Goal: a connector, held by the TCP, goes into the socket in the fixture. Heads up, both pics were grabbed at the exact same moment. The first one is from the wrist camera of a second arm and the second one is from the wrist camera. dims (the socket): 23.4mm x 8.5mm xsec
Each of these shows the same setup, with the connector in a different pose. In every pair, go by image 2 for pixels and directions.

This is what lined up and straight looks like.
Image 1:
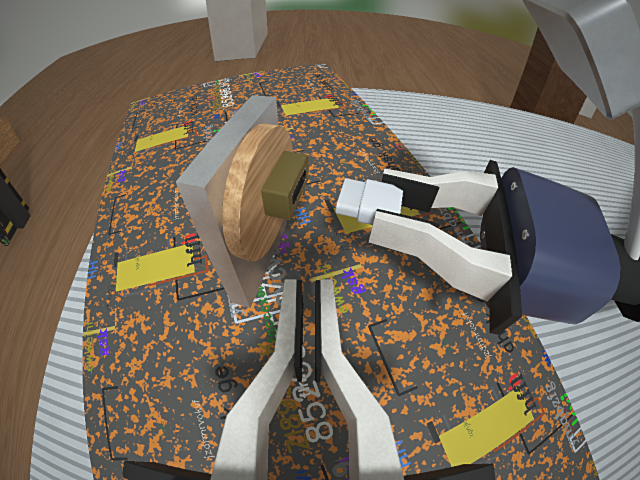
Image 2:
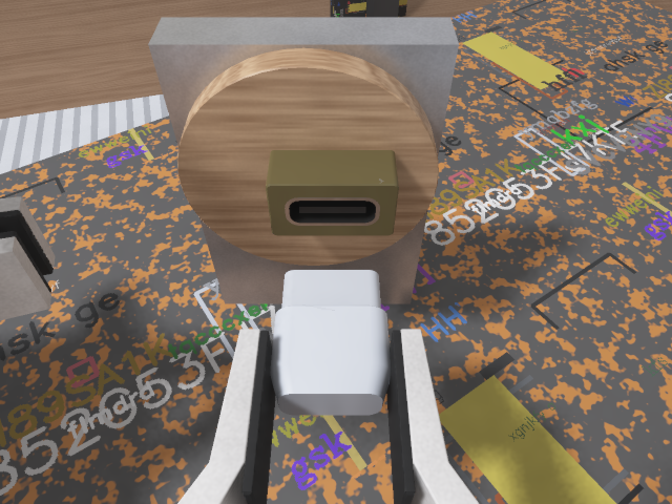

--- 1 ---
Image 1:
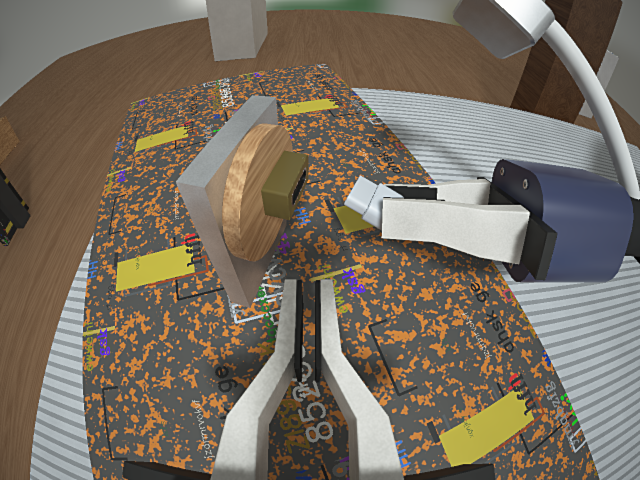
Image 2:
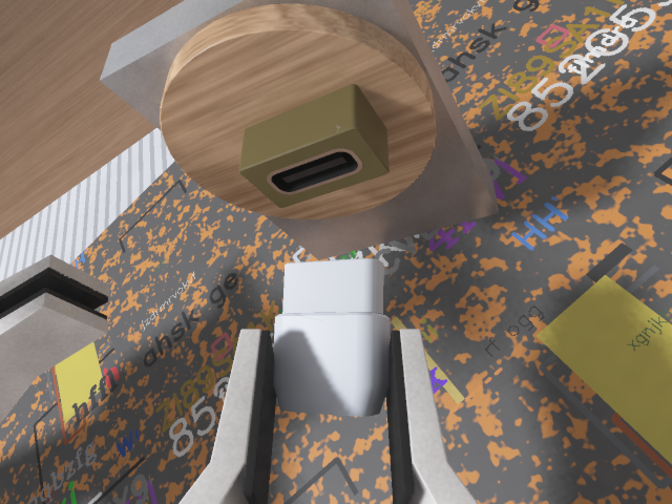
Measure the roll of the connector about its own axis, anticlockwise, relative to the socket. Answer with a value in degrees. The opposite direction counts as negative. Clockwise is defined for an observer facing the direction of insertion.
-5
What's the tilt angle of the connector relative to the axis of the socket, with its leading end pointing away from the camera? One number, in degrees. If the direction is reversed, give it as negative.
-18
